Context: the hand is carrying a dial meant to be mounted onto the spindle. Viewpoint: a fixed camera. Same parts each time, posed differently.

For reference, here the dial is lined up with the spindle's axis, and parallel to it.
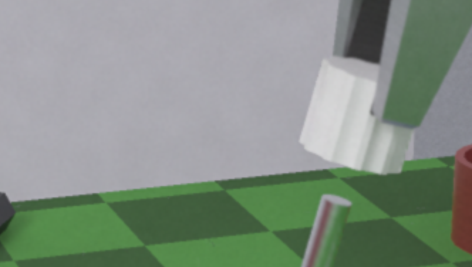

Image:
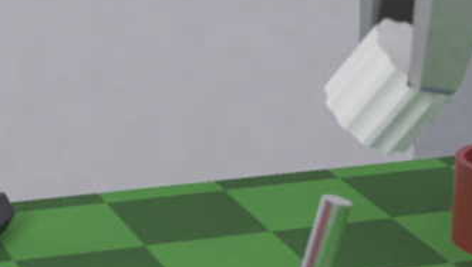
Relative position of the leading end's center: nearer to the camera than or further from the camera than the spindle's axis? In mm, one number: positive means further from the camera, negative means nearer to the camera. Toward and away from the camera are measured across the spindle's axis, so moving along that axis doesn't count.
6.9
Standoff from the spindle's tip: 15.3 mm

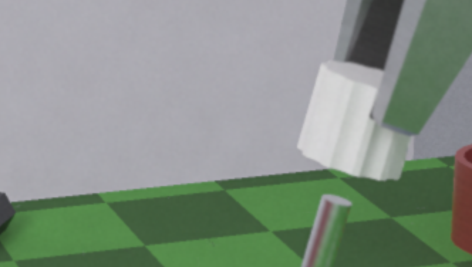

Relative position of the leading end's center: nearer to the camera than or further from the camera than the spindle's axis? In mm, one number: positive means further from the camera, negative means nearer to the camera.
-4.0
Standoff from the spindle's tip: 8.5 mm

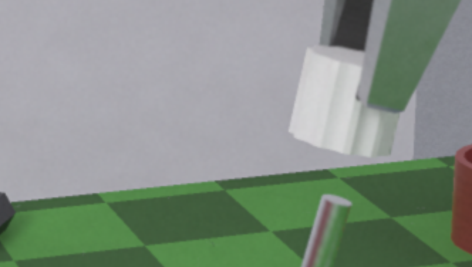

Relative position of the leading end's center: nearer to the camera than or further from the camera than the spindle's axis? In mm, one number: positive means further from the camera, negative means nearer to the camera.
3.4
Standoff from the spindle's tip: 9.9 mm

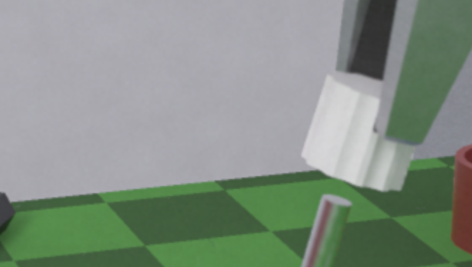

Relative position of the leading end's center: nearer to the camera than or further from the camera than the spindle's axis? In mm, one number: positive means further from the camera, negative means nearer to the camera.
0.4
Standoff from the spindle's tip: 5.9 mm

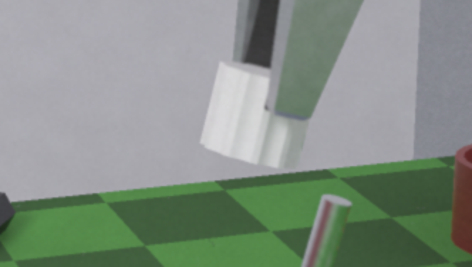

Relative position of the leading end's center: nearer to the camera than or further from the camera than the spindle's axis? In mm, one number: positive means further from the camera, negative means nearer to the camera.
10.2
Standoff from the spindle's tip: 1.1 mm

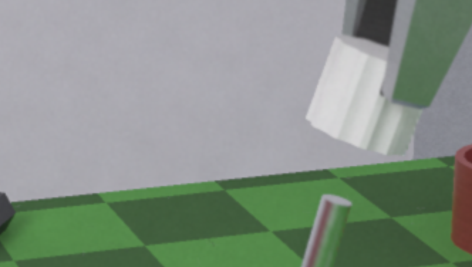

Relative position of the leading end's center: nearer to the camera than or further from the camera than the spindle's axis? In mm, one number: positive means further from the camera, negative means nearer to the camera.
0.0
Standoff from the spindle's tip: 12.6 mm

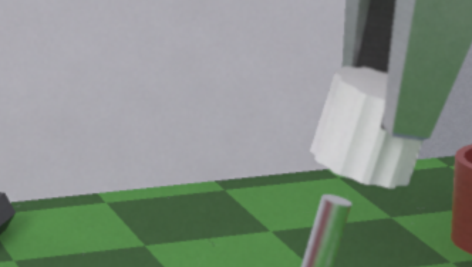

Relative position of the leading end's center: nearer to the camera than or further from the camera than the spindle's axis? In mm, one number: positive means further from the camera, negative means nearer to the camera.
6.9
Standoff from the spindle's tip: 5.9 mm
